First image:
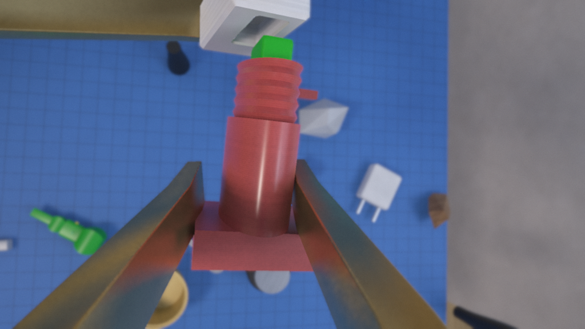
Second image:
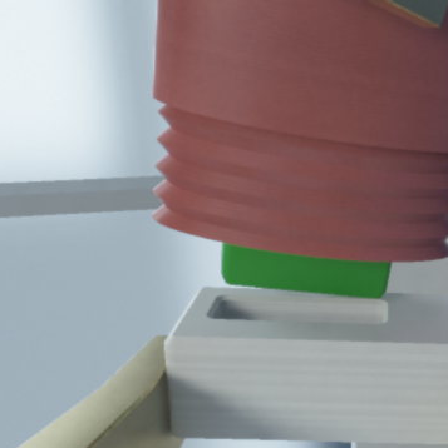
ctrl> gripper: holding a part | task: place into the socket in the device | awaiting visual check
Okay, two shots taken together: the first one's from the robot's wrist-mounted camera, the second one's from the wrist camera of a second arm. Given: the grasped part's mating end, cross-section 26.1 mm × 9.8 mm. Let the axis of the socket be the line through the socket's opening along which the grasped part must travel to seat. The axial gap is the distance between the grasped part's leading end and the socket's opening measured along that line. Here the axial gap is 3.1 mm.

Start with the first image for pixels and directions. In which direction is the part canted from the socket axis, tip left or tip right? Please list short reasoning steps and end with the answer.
Tip at (271, 44)
50 mm back along its center line: (255, 190)
If it were straight, that would be at (269, 192)
The difference has a component of 14.2 px left
At about 2.92 px/mm, that's 14.2 / 2.92 = 4.9 mm
Its back end leans asin(4.9 / 50) = 6° that way, so its tip points right
Answer: Right
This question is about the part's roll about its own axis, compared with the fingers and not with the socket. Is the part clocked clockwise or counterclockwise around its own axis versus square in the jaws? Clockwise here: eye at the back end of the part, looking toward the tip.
Clockwise
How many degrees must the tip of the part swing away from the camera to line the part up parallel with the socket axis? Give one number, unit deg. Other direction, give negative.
7
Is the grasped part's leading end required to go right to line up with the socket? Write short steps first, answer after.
Tip at (271, 44), socket at (258, 33)
Gap along the axis ≈ 3.1 mm
Pushed straight in, it lands at (271, 35)
Its miss has a component of 13.0 px right
Scale that way ≈ 2.99 px/mm
Offset = 13.0 / 2.99 = 4.3 mm
Answer: No
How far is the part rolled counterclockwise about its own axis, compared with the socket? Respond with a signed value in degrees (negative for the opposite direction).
11
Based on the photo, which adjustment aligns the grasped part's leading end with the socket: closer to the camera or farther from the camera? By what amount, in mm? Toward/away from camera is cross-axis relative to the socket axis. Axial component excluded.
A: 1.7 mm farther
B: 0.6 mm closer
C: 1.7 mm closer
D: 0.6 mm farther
C
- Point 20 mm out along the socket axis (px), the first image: (257, 93)
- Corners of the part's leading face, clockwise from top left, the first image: (263, 34), (293, 39), (276, 52), (252, 48)
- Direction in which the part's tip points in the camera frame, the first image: [0.12, -0.99, -0.10]
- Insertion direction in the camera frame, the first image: [0.01, -1.00, 0.01]
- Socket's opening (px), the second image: (299, 308)
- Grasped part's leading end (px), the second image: (302, 280)
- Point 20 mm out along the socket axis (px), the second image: (298, 182)
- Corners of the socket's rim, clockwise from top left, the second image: (221, 295), (383, 300), (383, 322), (209, 317)
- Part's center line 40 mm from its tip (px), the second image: (340, 19)
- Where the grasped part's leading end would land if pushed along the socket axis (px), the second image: (302, 298)
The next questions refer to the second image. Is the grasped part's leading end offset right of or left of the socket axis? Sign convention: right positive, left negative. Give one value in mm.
0.5
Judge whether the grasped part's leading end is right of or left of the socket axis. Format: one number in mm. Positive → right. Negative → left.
0.5
